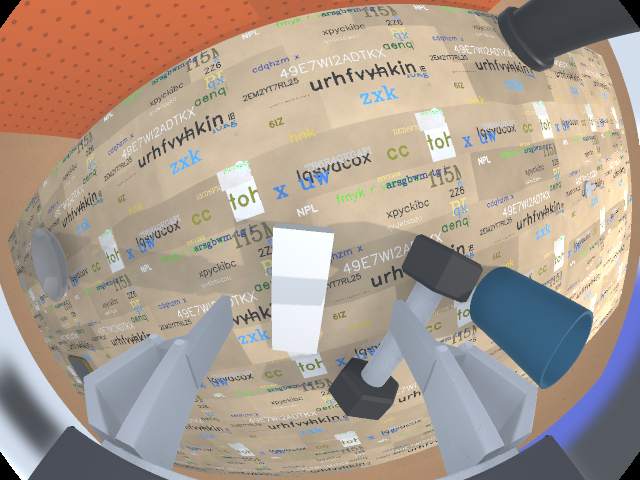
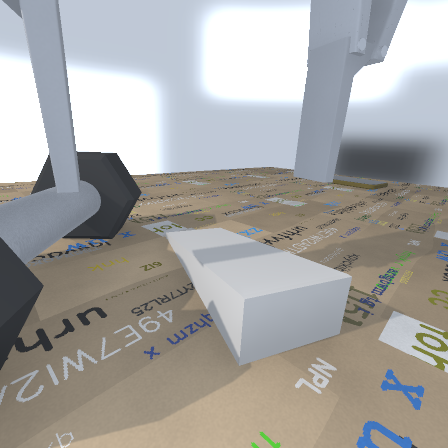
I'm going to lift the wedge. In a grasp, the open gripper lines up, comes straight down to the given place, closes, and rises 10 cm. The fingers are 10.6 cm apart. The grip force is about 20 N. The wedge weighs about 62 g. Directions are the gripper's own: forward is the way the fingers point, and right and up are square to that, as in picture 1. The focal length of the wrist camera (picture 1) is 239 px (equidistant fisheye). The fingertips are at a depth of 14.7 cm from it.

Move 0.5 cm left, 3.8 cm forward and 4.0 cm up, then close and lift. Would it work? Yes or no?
Yes
